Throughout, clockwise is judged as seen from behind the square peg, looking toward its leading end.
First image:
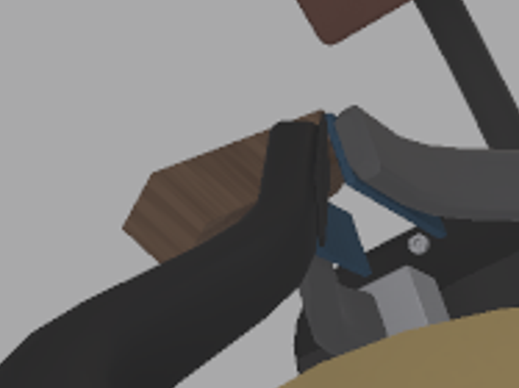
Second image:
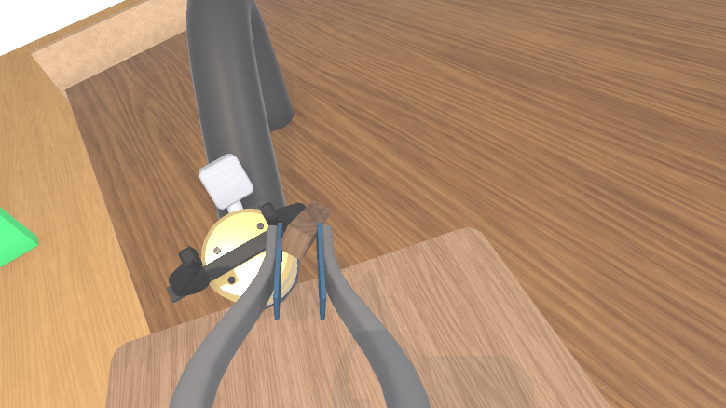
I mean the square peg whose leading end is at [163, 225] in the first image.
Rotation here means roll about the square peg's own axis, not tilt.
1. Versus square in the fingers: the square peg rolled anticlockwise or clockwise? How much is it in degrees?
clockwise, 24.5°

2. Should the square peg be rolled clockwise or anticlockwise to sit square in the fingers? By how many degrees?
anticlockwise, 24.5°
